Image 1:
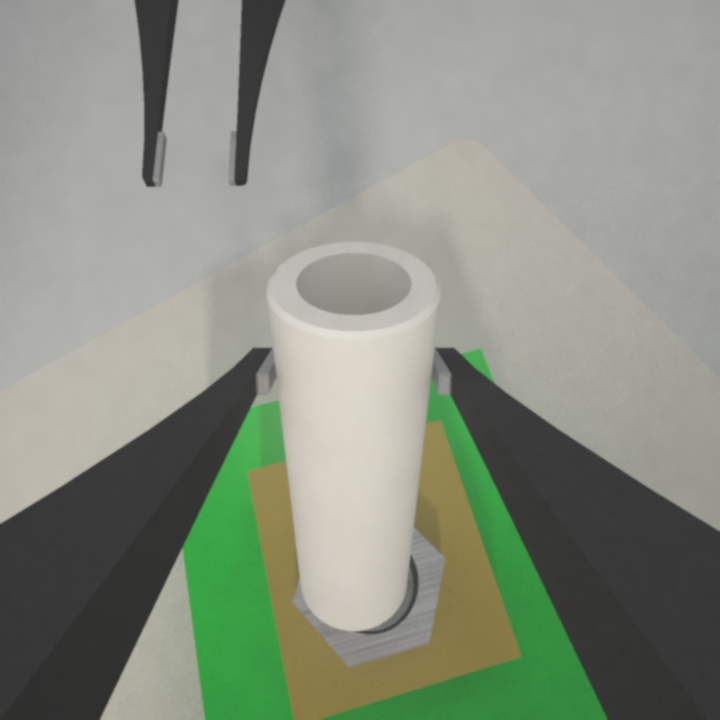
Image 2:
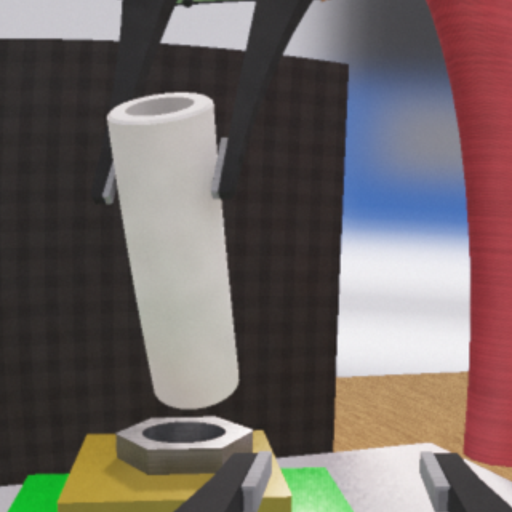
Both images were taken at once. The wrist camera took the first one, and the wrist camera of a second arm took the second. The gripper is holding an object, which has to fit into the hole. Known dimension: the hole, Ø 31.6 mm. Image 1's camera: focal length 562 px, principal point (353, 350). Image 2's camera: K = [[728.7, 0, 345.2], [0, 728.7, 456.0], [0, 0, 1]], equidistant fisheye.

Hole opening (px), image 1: (370, 580)
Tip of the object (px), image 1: (353, 576)
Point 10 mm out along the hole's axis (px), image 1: (370, 578)
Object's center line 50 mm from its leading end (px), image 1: (353, 467)
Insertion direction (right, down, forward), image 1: [0.02, 0.41, 0.91]
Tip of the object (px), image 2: (196, 381)
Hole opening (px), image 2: (184, 431)
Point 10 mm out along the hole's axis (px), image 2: (183, 405)
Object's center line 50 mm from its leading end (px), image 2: (178, 259)
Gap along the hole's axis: 19.1 mm
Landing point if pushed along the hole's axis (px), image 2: (196, 432)
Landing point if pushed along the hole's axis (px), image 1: (354, 579)
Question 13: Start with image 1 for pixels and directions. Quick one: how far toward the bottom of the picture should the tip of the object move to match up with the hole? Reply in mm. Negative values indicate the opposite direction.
+0.2
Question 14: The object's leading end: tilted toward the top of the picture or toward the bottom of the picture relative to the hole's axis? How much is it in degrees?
Down, 26.5°
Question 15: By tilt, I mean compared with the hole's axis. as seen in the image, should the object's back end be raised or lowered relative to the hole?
it should be lowered.
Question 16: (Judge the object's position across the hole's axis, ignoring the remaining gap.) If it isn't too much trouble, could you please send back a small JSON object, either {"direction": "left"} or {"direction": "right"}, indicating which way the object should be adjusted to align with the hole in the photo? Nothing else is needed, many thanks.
{"direction": "right"}
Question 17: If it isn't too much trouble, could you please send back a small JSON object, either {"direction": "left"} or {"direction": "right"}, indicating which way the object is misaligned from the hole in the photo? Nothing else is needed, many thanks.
{"direction": "left"}
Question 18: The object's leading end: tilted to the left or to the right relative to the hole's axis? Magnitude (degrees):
Left, 1.0°
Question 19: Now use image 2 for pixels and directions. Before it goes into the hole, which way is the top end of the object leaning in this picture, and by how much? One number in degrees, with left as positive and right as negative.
7.2°
